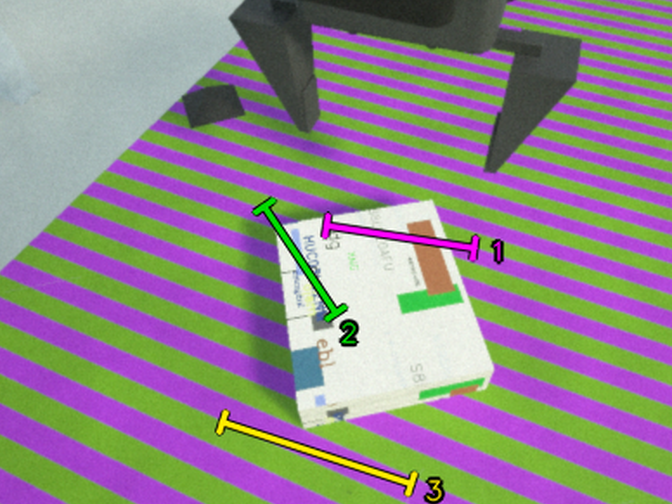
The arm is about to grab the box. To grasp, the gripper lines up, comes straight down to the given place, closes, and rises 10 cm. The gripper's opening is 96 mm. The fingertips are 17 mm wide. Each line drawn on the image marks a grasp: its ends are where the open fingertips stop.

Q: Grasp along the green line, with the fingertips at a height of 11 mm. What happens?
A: A finger hits the box on the way in.
